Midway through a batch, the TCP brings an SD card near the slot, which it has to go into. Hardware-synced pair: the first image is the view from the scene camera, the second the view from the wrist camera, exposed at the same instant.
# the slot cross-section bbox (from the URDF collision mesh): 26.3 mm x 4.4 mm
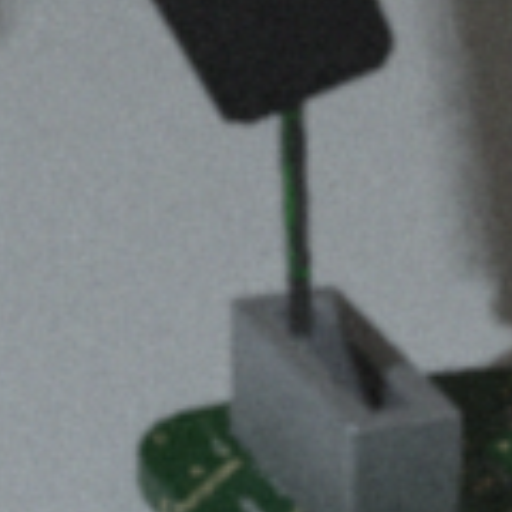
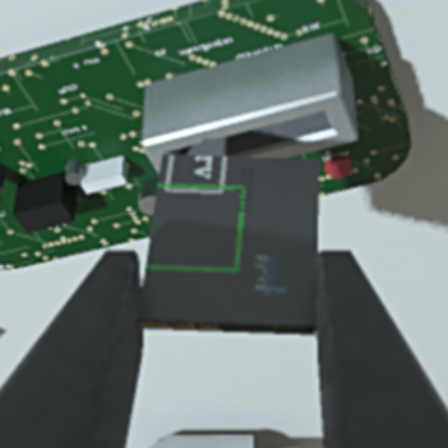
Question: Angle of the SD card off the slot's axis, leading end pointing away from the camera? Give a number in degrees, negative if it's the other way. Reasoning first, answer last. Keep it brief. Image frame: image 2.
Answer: If it were straight, the SD card would be seen about 47° from end-on
It's seen about 44° from end-on
Its tail end leans 47 - 44 = 3° closer to the camera, so its leading end points farther from the camera
Final answer: +3
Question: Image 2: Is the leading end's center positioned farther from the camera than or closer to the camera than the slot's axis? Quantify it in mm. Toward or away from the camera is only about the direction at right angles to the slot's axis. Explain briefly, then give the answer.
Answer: Image 2: leading end at (241, 161), slot at (249, 142)
Image 1: leading end at (297, 279), slot at (343, 353)
Let g be the gap along the axis, d the offset away from image 2's camera, and s the offset to the right in image 2
s ≈ -1.4 mm
In image 2 it looks 2.8 mm out along the axis: 0.71 g + 0.7 d = 2.8
In image 1 it looks -4.4 mm across the axis (right is positive): 1.0 d - 0.04 s = -4.4
Solving: g = 8.3 mm, d = -4.5 mm
Final answer: closer, 4.5 mm
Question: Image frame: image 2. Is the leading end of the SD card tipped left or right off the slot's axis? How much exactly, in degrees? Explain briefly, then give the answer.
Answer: Leading end at (241, 161)
30 mm back along its center line: (227, 317)
If it were straight, that would be at (242, 322)
The difference has a component of 15.2 px left
At about 7.39 px/mm, that's 15.2 / 7.39 = 2.1 mm
Its tail end leans asin(2.1 / 30) = 4° that way, so its leading end points right
Final answer: right, 4 degrees
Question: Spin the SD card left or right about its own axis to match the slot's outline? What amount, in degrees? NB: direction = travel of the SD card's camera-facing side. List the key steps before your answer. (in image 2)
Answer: Across its leading end, its midline runs from (162, 158) to (320, 163)
Matched to the slot, that would run from (168, 176) to (316, 145)
So it's rolled about 19° right
Final answer: left, 19 degrees
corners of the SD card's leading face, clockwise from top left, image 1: (282, 224), (304, 223), (313, 337), (290, 338)
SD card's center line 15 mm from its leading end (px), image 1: (292, 135)
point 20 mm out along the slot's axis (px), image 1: (345, 156)
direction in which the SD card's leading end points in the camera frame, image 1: [0.03, 0.89, 0.45]
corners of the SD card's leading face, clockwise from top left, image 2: (162, 153), (320, 158), (319, 168), (163, 163)
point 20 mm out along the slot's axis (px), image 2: (251, 239)
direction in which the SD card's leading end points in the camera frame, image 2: [0.04, -0.74, 0.67]
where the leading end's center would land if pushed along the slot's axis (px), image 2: (240, 123)
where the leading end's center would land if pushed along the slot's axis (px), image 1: (297, 359)
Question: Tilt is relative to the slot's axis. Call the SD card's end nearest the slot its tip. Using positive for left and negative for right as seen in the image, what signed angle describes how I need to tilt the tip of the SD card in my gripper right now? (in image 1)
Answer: 2°
